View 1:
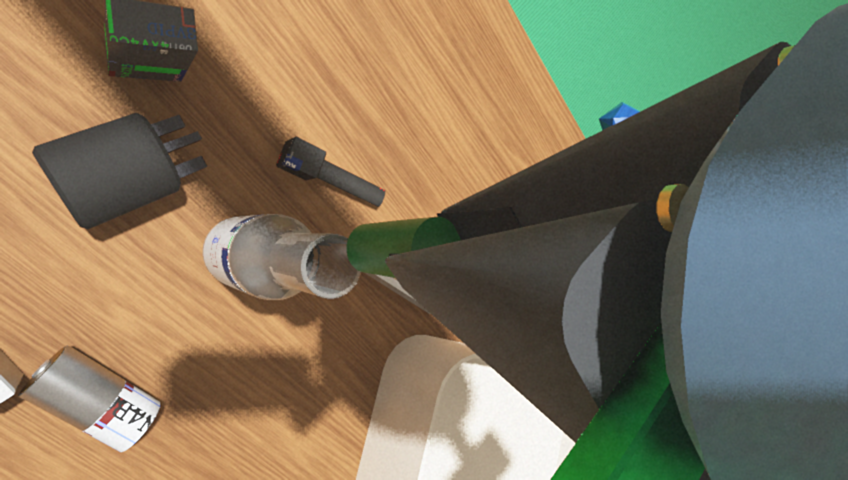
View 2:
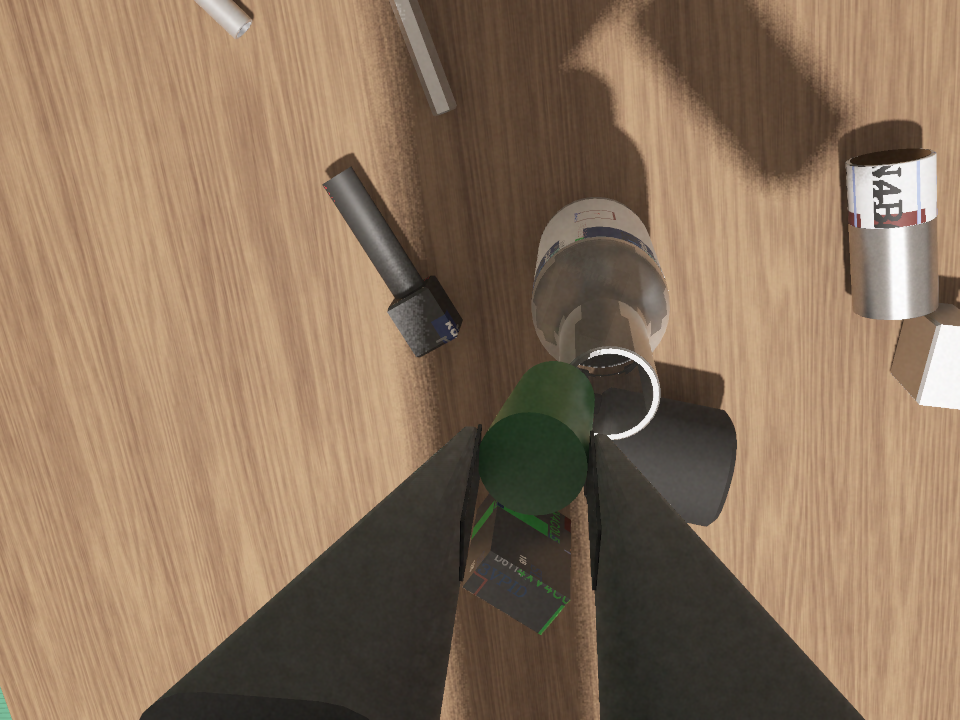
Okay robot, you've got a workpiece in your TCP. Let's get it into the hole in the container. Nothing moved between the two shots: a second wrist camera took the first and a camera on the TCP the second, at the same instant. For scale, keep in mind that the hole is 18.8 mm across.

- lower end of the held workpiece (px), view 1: (367, 248)
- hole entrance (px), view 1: (332, 266)
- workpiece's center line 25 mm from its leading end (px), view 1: (414, 249)
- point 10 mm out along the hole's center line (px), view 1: (345, 268)
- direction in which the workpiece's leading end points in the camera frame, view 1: [-0.65, -0.01, 0.76]
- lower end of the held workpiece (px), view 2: (554, 399)
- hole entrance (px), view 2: (609, 394)
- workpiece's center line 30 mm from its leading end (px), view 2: (535, 453)
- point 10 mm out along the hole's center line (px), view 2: (610, 413)
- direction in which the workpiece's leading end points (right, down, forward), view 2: [0.19, -0.28, 0.94]
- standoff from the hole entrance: 6.2 mm
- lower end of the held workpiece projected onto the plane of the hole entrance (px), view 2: (555, 387)
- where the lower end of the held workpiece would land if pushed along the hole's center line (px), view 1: (359, 247)
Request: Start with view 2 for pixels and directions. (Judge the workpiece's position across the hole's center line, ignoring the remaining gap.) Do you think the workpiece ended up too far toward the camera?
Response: Yes
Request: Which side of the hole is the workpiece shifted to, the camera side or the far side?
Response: The camera side, 1.9 mm.
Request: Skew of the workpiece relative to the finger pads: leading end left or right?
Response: right
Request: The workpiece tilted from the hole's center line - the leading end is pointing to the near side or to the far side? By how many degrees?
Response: far side, 4 deg
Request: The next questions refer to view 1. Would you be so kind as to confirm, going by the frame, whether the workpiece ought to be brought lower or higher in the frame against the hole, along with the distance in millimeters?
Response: Lower, 7.3 mm
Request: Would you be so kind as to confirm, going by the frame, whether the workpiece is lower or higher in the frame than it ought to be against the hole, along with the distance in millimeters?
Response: Higher, 7.3 mm
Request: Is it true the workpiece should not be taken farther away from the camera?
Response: Yes
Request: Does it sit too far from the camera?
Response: Yes.
